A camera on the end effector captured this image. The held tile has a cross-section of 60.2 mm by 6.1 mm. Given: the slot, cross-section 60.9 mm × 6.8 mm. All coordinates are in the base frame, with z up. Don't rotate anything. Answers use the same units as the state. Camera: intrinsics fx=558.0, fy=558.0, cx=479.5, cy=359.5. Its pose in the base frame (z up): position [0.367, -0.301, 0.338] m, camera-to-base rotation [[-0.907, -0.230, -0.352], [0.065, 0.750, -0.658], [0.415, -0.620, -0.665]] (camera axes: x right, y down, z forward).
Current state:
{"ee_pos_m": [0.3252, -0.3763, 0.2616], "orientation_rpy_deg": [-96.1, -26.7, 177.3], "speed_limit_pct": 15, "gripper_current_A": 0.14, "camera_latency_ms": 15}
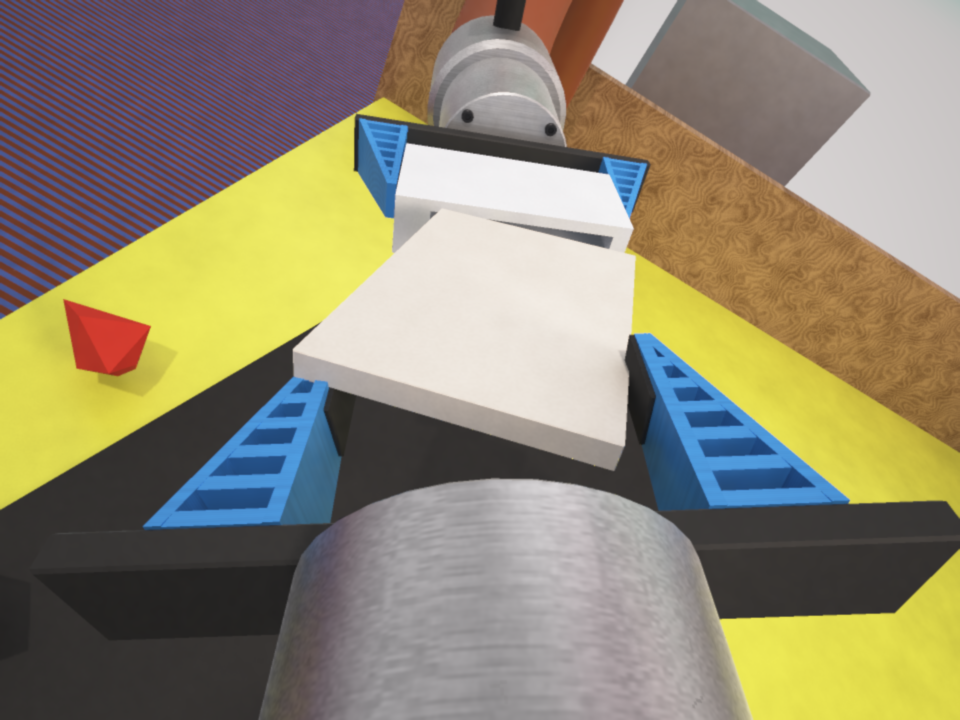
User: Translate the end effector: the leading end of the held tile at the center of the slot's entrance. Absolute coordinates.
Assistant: [0.3242, -0.3895, 0.2545]

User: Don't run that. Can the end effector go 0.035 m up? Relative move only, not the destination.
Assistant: [0.0000, 0.0000, 0.0350]
